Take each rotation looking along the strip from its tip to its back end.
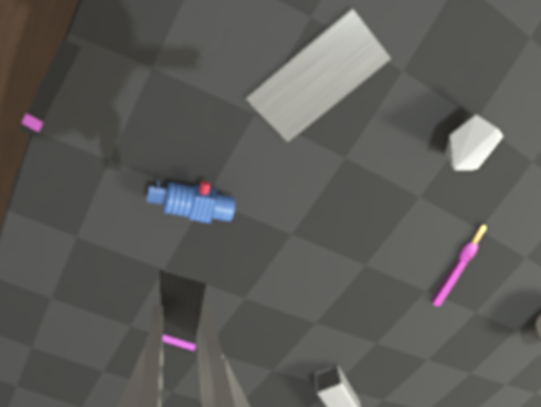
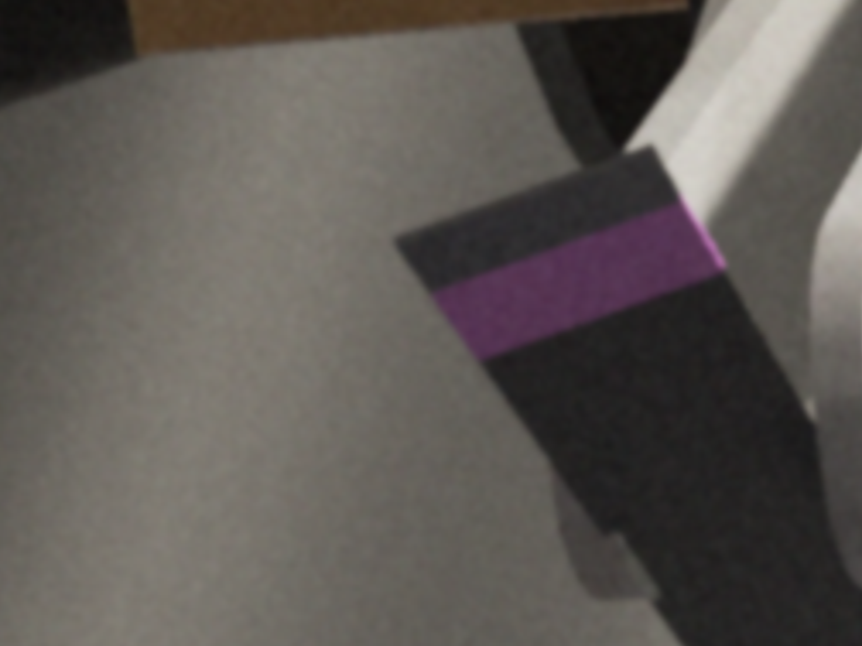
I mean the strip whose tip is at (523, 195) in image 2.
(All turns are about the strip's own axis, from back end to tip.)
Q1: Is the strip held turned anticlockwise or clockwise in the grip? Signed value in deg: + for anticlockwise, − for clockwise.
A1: +17
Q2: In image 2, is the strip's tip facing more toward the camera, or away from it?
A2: Toward
